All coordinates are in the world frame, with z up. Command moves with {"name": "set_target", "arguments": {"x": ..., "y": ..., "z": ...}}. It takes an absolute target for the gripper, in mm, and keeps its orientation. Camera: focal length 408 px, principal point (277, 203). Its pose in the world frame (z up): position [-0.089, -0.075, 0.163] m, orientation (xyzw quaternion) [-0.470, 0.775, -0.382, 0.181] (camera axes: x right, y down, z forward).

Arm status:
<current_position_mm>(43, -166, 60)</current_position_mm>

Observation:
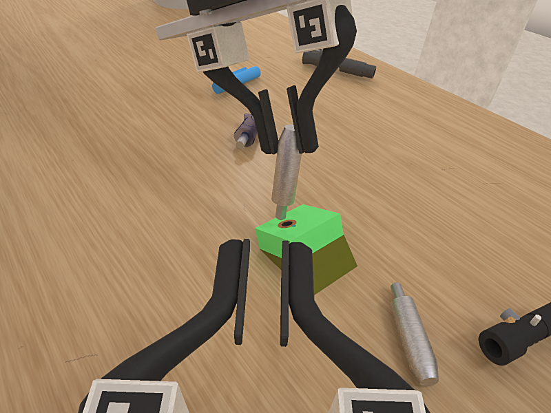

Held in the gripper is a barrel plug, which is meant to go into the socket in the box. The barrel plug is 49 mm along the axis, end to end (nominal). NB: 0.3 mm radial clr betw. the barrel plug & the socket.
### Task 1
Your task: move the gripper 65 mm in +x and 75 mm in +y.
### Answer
{"name": "set_target", "arguments": {"x": 108, "y": -91, "z": 60}}
